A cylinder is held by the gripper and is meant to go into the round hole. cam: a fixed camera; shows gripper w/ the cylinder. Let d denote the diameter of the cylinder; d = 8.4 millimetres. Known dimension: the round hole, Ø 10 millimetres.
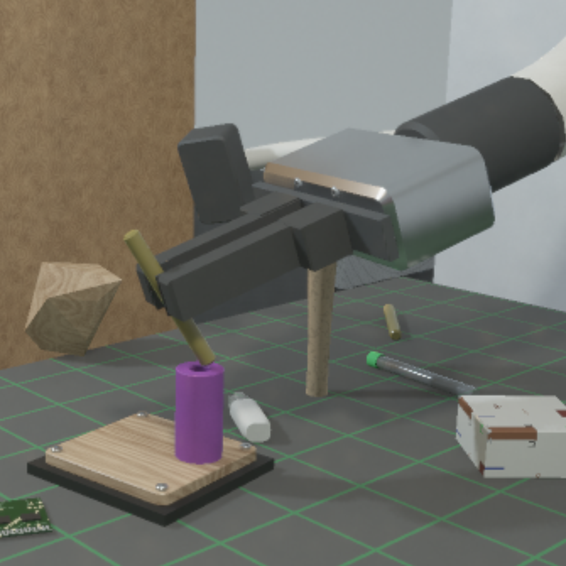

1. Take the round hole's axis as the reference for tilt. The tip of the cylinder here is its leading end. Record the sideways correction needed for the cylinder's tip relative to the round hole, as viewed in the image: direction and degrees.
Left, 31°

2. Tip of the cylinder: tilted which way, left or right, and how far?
31° to the right

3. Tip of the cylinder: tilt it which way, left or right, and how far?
31° to the left

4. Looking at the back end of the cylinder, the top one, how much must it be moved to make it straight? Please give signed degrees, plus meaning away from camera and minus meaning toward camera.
+4°

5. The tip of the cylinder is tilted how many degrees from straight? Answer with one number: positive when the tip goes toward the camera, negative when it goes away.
-4°

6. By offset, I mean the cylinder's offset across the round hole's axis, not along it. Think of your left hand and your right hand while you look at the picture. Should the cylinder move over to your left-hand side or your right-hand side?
It should move over to the left-hand side.

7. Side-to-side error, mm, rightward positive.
5 mm

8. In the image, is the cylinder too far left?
No
